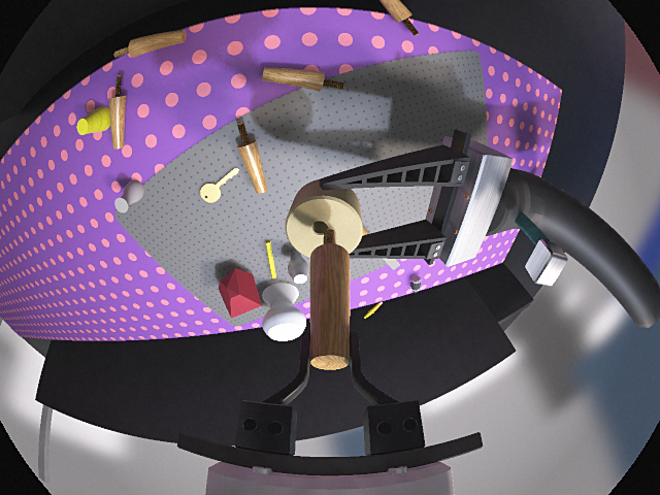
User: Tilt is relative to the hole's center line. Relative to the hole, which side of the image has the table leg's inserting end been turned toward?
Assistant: Left
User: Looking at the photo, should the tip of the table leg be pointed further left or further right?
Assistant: It should be pointed further right.
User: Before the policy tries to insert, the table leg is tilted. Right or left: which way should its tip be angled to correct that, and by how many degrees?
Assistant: Right, 3 degrees
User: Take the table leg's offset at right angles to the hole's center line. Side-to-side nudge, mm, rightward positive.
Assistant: -6.8 mm
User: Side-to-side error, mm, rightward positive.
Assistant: 6.8 mm
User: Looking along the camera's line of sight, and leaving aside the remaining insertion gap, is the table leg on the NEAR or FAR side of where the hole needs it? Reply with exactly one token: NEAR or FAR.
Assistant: FAR
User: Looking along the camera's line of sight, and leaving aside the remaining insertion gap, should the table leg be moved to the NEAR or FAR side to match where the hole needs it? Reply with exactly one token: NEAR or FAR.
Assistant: NEAR
